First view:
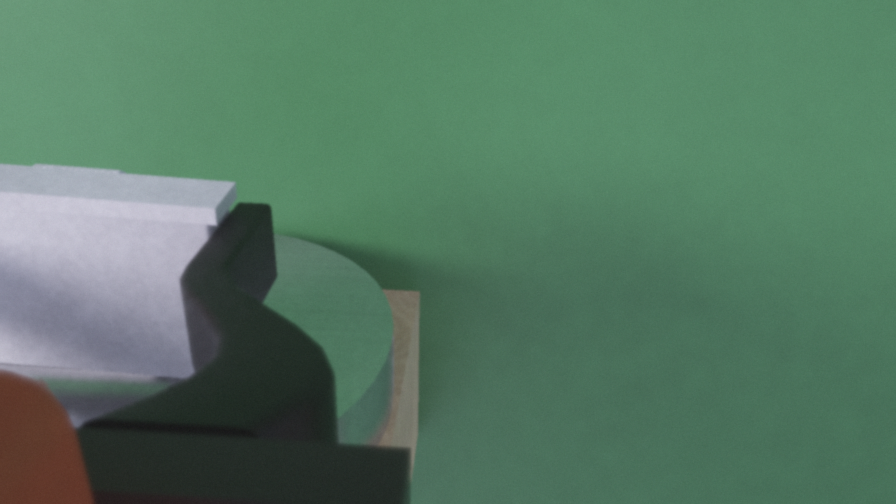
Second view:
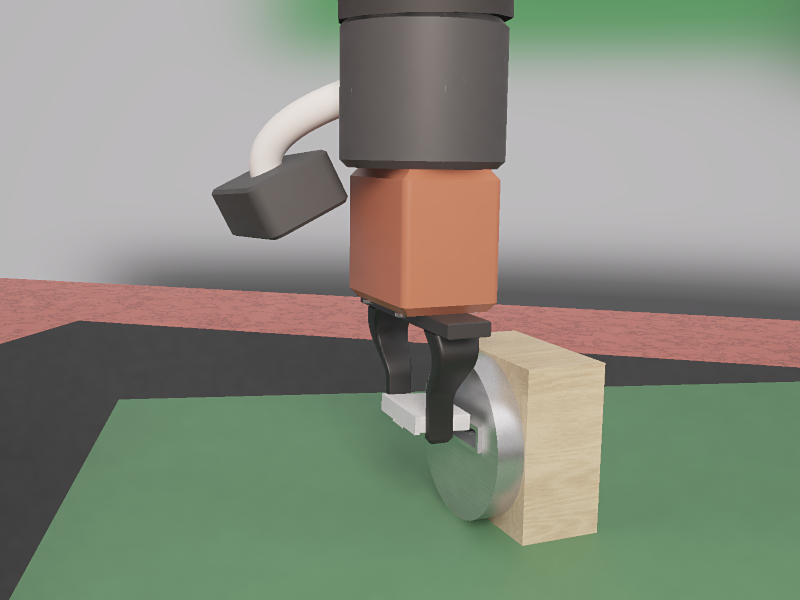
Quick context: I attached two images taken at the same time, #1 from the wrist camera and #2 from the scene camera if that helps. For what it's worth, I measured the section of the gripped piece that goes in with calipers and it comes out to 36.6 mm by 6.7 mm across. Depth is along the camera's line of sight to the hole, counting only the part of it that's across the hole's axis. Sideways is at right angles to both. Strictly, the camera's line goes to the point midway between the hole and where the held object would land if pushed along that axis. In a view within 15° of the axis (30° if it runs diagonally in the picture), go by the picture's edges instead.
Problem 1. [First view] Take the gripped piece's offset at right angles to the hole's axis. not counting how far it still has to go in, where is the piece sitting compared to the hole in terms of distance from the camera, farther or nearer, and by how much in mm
nearer, 6.3 mm
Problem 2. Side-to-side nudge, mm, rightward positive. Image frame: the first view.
3.8 mm
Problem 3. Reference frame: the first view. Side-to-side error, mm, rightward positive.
-3.8 mm
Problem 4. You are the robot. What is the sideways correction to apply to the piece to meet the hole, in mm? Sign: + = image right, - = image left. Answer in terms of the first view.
+3.8 mm
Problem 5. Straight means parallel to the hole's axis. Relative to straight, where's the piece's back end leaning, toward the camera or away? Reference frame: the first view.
It's leaning toward the camera.
